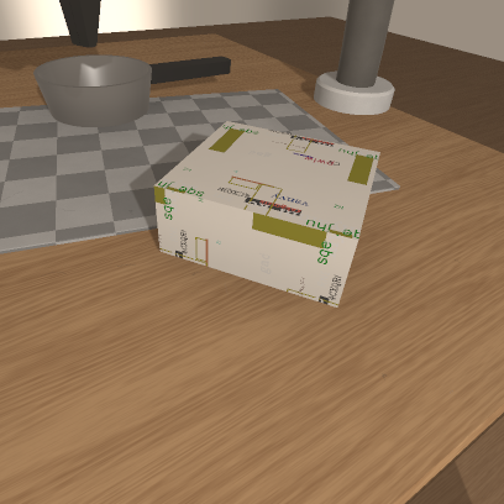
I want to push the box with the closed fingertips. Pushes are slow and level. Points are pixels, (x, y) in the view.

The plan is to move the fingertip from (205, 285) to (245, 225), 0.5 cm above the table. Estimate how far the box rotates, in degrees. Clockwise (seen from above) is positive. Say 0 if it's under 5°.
13
